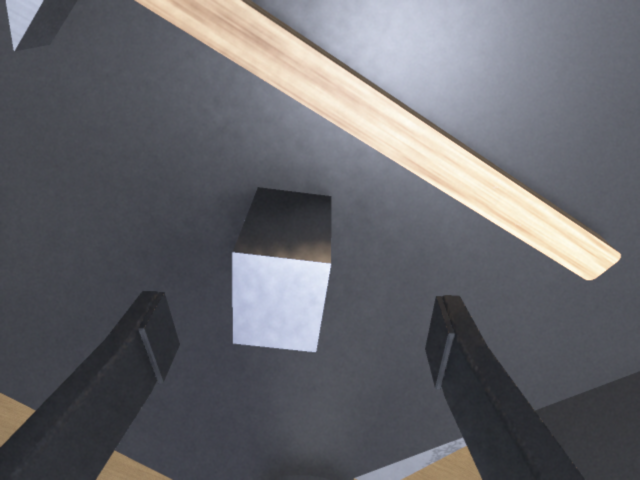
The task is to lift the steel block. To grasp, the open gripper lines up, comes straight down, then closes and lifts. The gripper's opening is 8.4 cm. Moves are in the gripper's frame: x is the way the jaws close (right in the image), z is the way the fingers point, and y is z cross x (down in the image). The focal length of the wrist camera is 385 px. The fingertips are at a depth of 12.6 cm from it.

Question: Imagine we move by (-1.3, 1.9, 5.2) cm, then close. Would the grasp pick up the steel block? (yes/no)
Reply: yes
